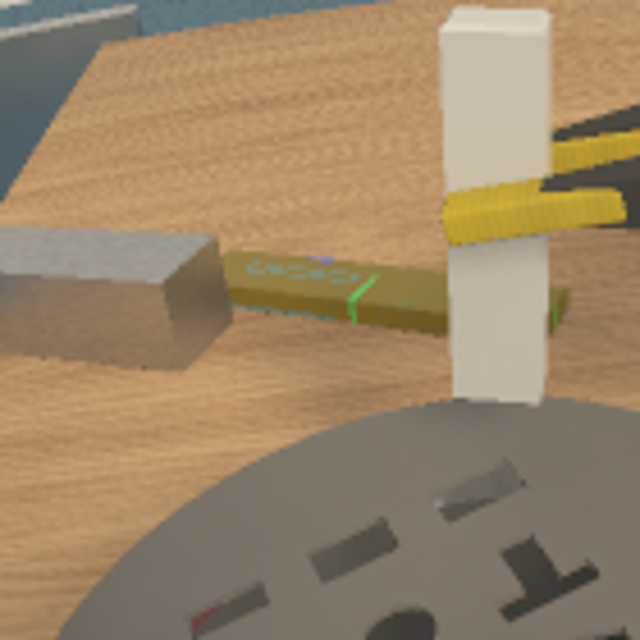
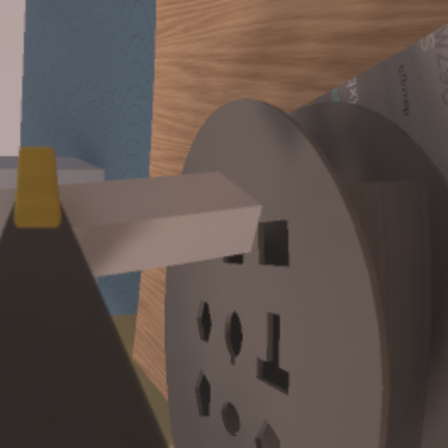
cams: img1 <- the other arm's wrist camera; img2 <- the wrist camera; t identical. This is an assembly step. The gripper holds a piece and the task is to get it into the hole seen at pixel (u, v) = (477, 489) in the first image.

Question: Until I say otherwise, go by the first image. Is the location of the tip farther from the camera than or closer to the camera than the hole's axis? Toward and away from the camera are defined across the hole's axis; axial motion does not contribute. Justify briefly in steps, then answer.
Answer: The first image: tip at [500, 389], hole at [477, 489]
The second image: tip at [238, 209], hole at [272, 243]
Let g be the gap along the axis, d the offset away from the first image's camera, and s the offset to the right in the first image
s ≈ 11.2 mm
In the first image it looks 19.0 mm out along the axis: 0.77 g + 0.64 d - 0.02 s = 19.0
In the second image it looks -8.4 mm across the axis (down is positive): -0.97 d + 0.24 s = -8.4
Solving: g = 15.5 mm, d = 11.4 mm
=> farther
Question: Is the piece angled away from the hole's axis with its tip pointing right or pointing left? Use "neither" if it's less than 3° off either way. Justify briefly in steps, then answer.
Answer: Tip at [500, 389]
50 mm back along its center line: [498, 179]
If it were straight, that would be at [439, 186]
The difference has a component of 57.9 px right
At about 5.21 px/mm, that's 57.9 / 5.21 = 11.1 mm
Its back end leans asin(11.1 / 50) = 13° that way, so its tip points left
=> left
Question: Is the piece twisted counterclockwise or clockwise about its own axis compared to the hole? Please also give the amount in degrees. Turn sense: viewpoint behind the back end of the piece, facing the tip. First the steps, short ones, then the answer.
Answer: Across its tip, its midline runs from [463, 386] to [537, 392]
Matched to the hole, that would run from [465, 398] to [534, 380]
So it's rolled about 32° clockwise
=> 32° clockwise
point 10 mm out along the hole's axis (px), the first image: [465, 455]
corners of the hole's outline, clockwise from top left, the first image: [428, 493], [504, 457], [527, 486], [448, 524]
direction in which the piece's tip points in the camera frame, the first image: [0.03, 0.75, 0.66]
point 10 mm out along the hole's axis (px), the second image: [239, 245]
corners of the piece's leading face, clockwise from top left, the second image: [223, 177], [261, 207], [253, 243], [217, 211]
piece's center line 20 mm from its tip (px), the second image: [164, 219]
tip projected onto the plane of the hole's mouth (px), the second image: [294, 207]
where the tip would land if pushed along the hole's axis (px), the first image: [516, 443]
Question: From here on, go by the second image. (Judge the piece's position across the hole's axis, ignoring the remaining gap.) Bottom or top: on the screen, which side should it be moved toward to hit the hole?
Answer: bottom
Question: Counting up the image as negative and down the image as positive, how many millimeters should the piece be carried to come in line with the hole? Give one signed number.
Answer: +8.9 mm
